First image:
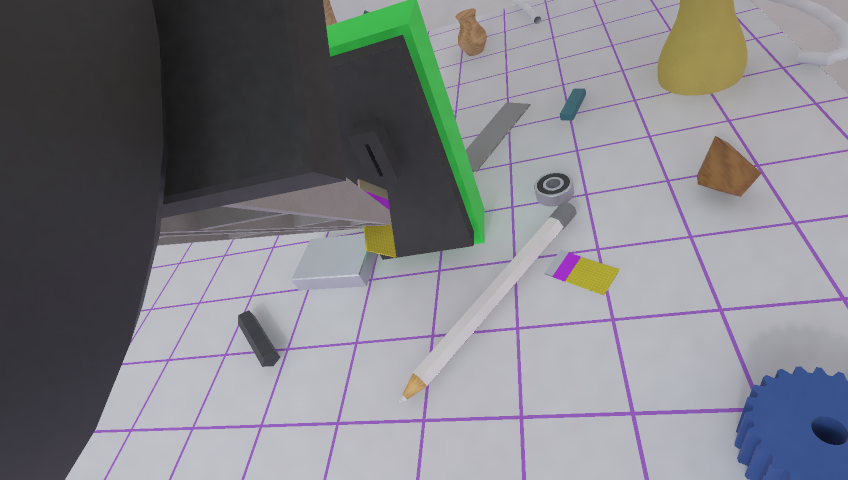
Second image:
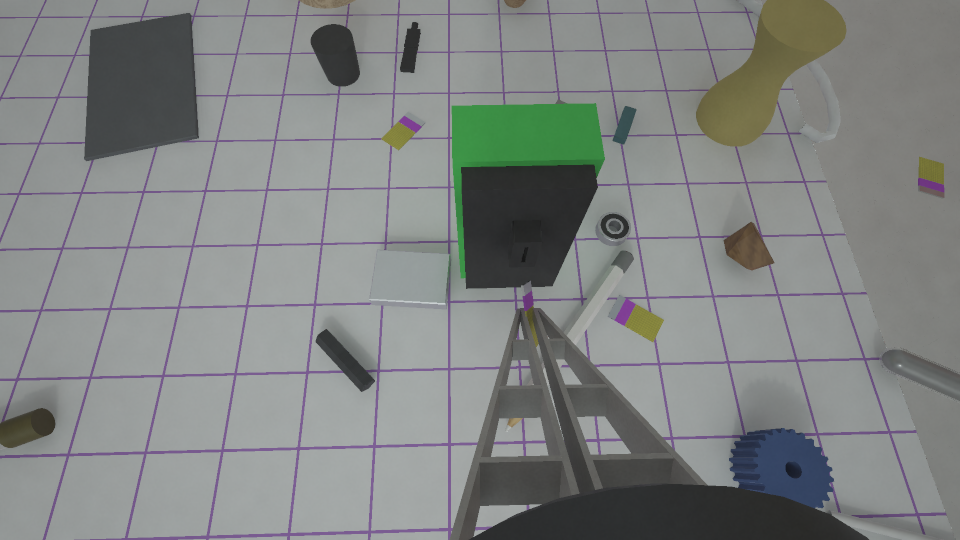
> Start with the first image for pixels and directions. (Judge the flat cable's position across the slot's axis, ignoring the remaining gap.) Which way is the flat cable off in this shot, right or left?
It's off to the right.
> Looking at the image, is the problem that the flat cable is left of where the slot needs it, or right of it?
It's right of it.
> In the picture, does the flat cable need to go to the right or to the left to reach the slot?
It needs to go to the left.
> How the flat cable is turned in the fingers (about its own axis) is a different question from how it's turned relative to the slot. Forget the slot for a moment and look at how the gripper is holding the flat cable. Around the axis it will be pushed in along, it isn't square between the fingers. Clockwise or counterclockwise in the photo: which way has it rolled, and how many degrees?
counterclockwise, 19 degrees
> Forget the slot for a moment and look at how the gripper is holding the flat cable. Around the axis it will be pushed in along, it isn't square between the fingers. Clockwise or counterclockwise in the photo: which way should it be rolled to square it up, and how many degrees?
clockwise, 19 degrees
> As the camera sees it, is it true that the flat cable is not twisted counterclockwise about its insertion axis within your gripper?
No
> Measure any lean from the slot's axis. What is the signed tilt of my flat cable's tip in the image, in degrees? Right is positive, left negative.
-20°
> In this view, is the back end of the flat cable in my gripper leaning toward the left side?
No
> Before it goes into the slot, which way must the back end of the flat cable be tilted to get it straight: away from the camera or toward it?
The back end must be tilted 18° toward the camera.
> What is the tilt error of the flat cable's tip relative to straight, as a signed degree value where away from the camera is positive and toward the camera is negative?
-18°
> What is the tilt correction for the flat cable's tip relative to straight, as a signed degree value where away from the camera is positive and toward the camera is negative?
+18°
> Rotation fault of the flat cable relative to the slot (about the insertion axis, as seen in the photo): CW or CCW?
CCW
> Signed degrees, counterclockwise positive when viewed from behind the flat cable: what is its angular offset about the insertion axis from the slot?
+21
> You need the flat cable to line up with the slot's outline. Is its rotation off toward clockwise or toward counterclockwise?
It's off toward counterclockwise.
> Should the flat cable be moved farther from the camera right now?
No
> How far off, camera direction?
2.4 mm too far from the camera.
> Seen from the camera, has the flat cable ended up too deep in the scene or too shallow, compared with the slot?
Too deep
